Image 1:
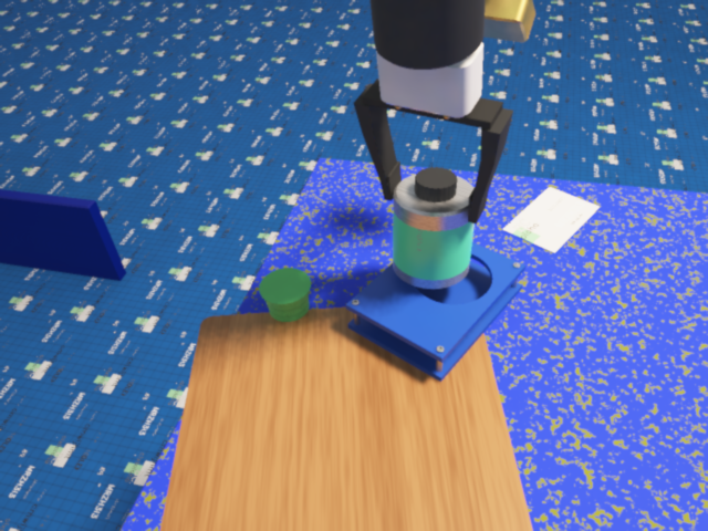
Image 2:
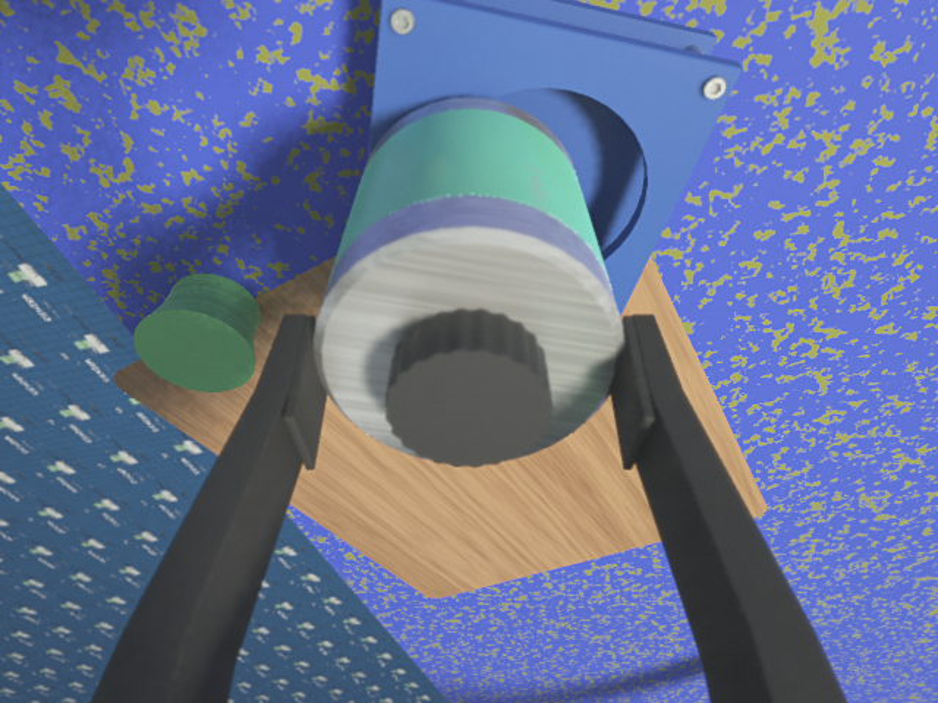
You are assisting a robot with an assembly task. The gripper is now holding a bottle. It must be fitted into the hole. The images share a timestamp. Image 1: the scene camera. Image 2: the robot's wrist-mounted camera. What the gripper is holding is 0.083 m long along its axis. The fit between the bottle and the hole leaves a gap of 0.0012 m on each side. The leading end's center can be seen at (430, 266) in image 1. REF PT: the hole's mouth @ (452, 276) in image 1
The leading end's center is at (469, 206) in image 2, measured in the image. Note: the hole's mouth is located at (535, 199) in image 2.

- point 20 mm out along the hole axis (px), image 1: (453, 257)
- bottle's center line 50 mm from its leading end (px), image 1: (433, 215)
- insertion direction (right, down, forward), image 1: [0.06, 0.73, 0.68]
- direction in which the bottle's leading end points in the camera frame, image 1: [0.03, 0.78, 0.63]
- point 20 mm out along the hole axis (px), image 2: (540, 238)
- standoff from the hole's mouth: 4 mm
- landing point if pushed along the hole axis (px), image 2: (469, 199)
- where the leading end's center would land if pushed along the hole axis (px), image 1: (430, 269)
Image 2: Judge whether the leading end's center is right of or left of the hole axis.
left
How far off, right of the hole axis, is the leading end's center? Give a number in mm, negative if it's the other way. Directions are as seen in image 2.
-19
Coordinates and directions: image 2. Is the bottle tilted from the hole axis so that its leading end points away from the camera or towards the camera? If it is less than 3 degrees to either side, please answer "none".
away
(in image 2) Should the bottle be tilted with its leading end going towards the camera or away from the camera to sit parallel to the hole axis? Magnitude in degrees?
towards, 5 degrees
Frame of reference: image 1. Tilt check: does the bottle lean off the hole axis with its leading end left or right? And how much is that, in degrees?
left, 1 degree
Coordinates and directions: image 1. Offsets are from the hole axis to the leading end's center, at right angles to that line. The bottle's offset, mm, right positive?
-18 mm
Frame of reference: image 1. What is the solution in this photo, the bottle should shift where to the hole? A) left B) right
B
